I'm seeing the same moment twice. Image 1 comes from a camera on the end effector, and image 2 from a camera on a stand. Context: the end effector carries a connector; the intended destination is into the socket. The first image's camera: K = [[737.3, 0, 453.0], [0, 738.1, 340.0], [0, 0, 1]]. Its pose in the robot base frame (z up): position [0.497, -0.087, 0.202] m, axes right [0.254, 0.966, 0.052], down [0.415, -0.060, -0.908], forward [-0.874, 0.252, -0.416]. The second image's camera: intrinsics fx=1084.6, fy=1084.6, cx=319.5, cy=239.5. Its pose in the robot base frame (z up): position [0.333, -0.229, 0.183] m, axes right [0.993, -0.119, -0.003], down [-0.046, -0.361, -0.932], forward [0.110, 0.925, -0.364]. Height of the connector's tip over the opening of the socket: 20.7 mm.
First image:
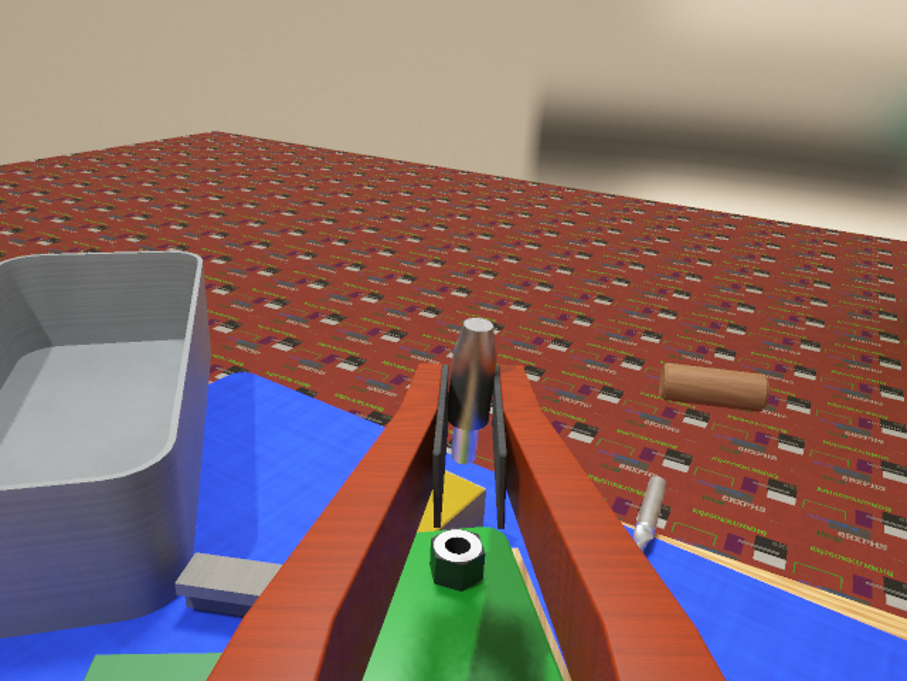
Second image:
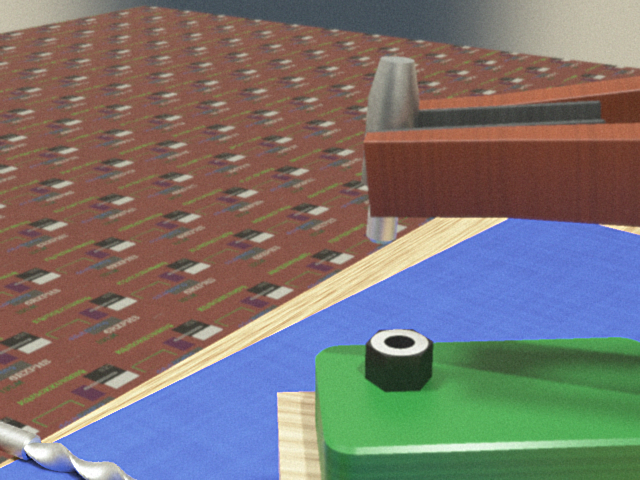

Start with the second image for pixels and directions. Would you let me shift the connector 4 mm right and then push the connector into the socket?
No. Swing the connector's tail end 4 degrees left, pivoting on its tip. Then make that move, and guide it straight in.
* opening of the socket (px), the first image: [457, 545]
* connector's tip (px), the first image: [462, 459]
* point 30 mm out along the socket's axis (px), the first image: [465, 432]
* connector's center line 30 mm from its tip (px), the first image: [476, 340]
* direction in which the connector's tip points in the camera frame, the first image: [-0.09, 0.88, 0.47]
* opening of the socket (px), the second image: [399, 342]
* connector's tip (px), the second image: [380, 240]
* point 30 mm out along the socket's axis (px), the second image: [403, 193]
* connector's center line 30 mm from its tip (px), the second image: [395, 79]
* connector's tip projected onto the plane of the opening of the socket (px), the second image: [378, 341]
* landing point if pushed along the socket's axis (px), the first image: [457, 534]

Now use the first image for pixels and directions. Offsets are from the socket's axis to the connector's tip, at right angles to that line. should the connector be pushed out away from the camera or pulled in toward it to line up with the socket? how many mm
pulled in toward the camera, 4 mm

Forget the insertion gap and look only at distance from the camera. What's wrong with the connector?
Too far from the camera.
